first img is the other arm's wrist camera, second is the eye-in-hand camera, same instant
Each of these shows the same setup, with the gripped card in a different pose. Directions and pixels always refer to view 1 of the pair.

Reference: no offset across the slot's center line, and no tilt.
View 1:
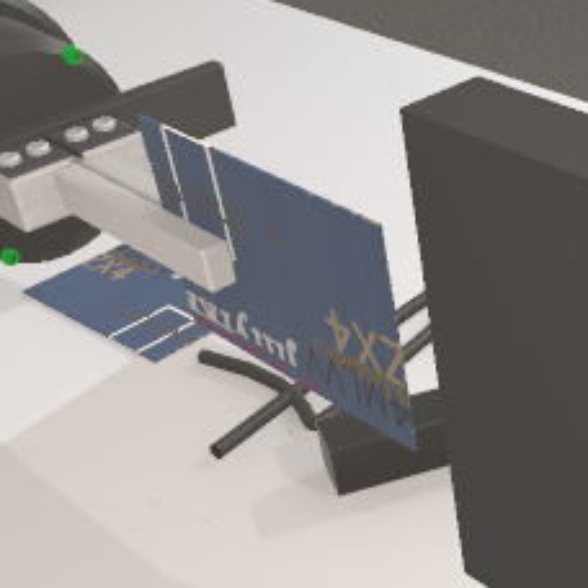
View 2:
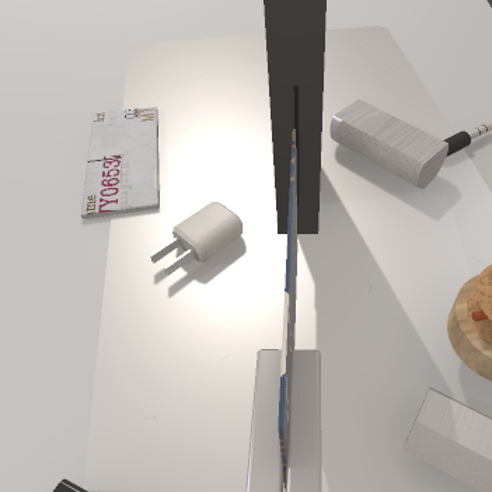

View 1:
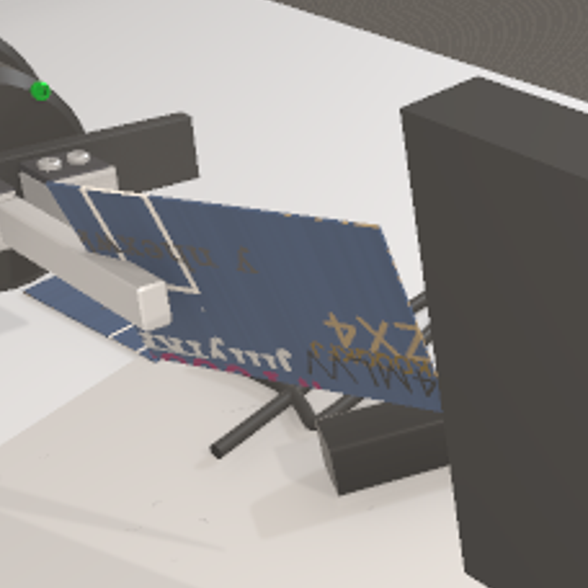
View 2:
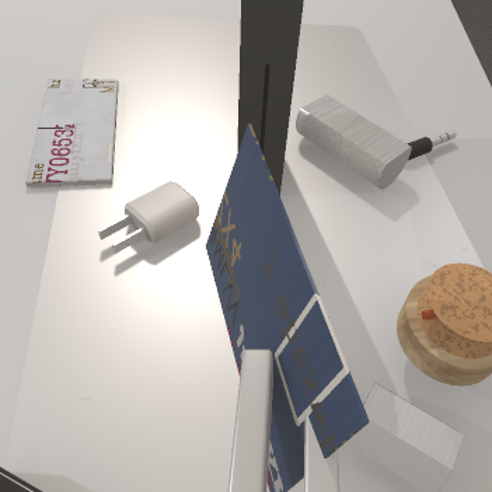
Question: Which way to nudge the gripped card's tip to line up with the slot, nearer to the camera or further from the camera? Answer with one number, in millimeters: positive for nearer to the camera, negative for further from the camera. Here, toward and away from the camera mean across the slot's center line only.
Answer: 8
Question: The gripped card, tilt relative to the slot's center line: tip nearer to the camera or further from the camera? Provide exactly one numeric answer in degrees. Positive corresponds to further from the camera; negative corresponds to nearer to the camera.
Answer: 12
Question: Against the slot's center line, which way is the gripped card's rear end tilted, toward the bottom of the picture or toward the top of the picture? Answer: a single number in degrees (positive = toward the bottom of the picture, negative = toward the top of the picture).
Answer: 16
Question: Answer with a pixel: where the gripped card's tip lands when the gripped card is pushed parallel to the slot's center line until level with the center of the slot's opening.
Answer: (510, 374)

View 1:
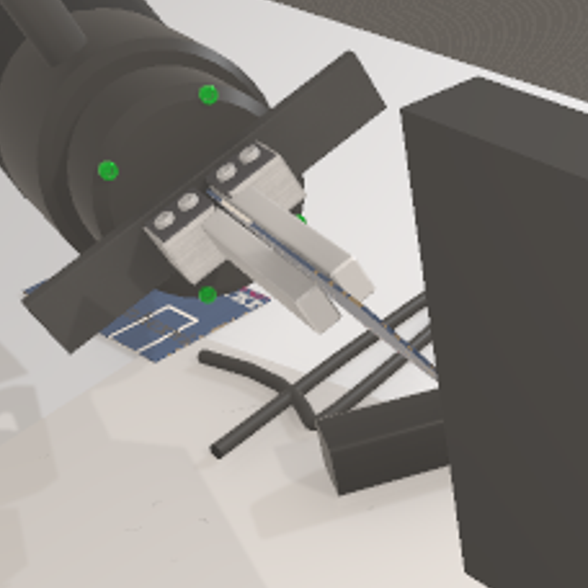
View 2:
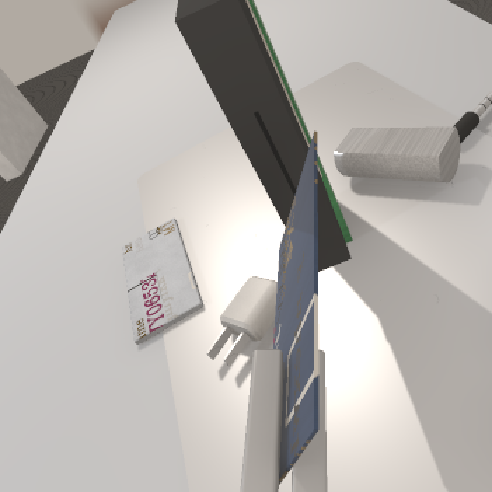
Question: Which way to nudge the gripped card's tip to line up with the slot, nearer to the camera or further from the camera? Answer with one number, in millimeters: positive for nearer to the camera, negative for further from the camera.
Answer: 2
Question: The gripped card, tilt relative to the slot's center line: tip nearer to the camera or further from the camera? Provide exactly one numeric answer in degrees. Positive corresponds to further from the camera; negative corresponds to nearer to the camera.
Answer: -14
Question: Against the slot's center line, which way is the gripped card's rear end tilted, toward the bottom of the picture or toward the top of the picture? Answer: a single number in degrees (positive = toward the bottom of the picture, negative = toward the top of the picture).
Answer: -5
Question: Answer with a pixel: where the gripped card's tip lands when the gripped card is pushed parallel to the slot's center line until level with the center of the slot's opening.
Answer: (474, 396)

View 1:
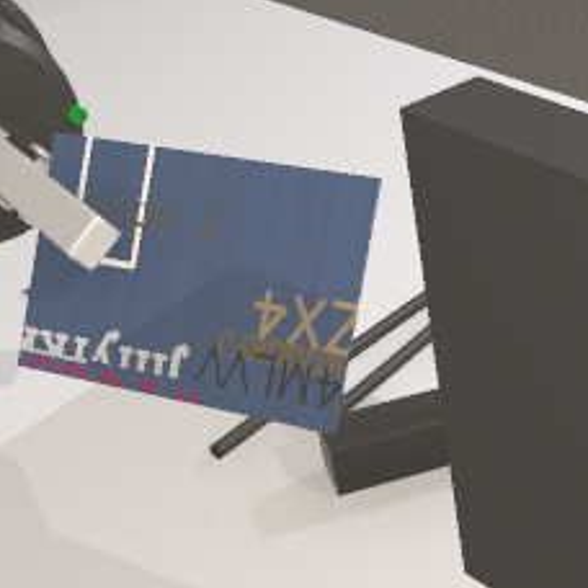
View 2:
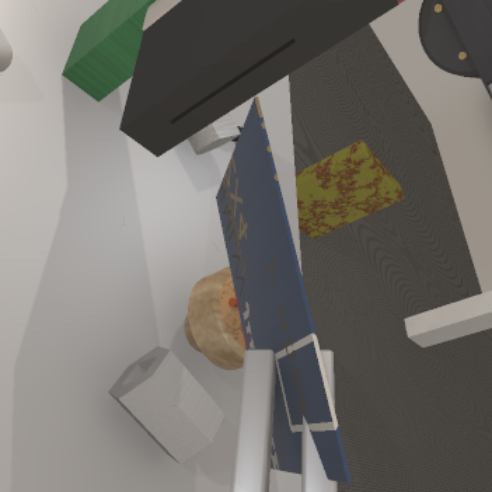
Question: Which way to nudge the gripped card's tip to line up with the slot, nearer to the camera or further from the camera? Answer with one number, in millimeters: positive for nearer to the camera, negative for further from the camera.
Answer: -3
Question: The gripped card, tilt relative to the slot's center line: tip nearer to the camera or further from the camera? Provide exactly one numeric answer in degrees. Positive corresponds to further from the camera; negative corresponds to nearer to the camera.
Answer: 14
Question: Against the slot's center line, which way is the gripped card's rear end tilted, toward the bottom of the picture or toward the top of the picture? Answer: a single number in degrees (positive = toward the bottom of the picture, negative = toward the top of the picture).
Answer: 15
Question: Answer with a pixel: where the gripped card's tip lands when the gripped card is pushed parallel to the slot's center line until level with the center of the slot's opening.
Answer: (472, 367)

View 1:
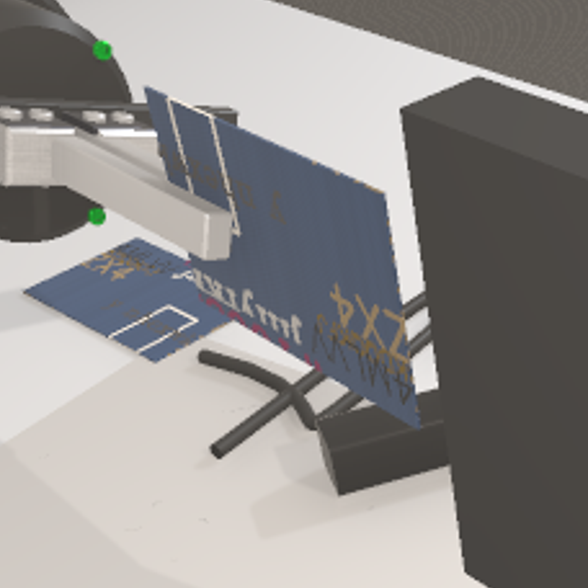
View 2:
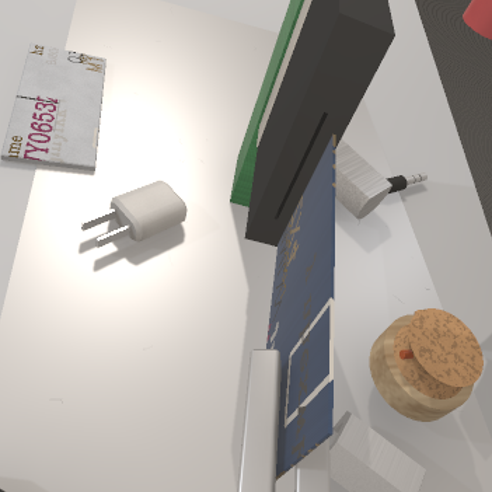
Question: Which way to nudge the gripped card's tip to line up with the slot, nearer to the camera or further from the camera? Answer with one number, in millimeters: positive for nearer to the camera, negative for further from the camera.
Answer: -5
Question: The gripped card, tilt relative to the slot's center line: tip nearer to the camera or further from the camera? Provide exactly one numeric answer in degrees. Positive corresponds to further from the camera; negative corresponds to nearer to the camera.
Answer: -1
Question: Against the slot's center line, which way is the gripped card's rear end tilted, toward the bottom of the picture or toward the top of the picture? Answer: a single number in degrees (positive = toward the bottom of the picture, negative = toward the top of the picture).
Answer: 0
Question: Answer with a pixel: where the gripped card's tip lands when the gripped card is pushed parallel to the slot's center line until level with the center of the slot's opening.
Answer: (470, 353)

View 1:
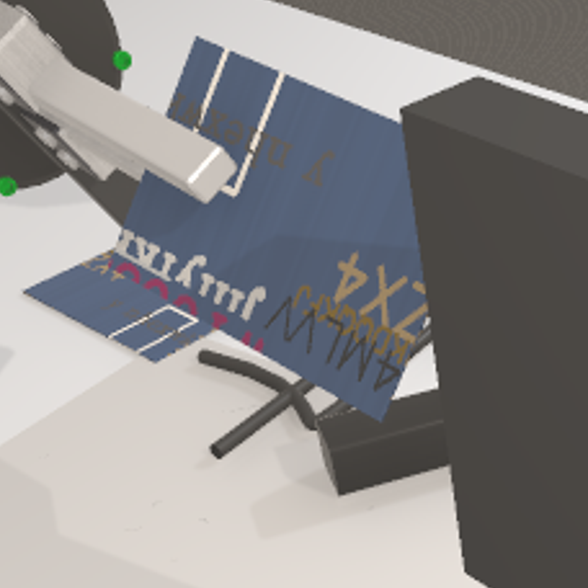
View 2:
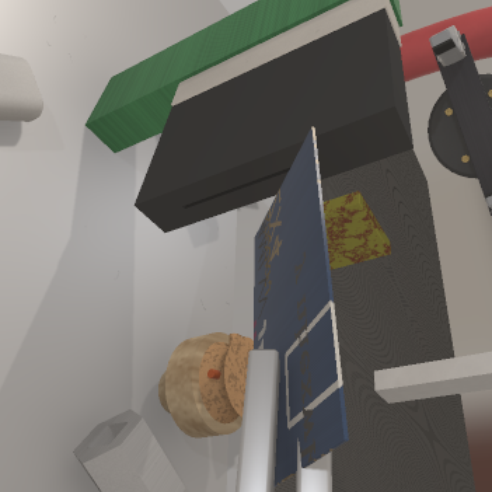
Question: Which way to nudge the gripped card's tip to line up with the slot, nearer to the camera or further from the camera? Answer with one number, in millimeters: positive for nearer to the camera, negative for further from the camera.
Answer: -11
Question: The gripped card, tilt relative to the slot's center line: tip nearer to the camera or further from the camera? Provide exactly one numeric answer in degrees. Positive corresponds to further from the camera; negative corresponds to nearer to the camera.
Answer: 7
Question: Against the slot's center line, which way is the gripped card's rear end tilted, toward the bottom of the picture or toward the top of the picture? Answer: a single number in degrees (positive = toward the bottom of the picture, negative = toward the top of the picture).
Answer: 0
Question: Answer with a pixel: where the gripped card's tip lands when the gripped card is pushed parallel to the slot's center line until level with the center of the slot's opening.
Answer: (469, 311)
